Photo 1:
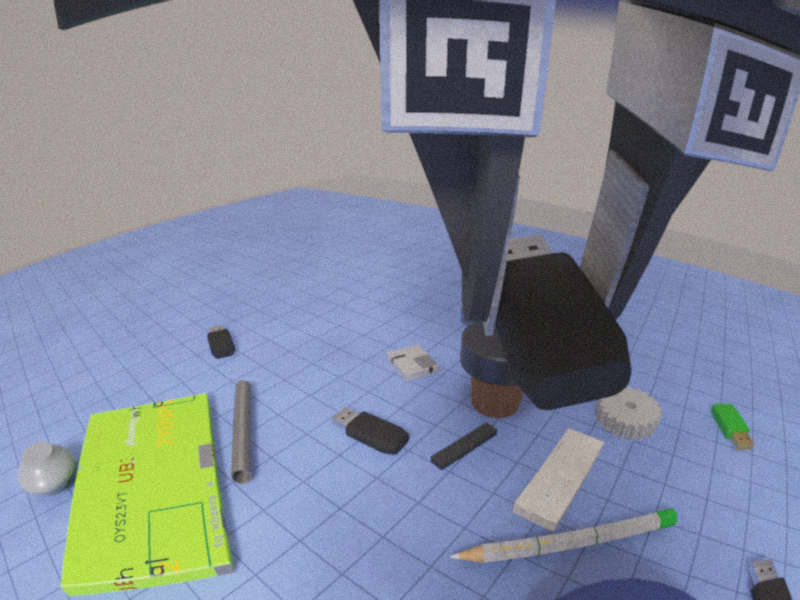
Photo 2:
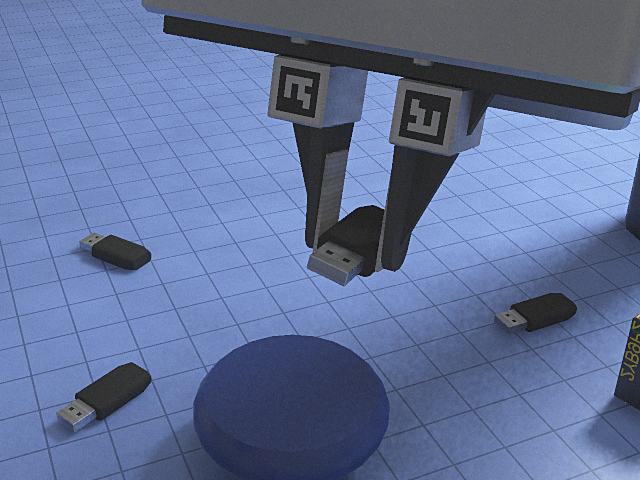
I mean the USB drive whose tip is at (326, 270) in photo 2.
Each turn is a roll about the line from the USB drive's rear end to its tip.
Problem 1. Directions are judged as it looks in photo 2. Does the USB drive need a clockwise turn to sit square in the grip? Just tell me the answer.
no

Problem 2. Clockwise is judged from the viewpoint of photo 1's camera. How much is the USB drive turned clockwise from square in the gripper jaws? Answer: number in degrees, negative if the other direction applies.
-11.0

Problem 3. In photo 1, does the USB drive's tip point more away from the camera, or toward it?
away

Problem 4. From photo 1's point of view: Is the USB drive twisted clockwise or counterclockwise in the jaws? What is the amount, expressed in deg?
counterclockwise, 11.0 degrees
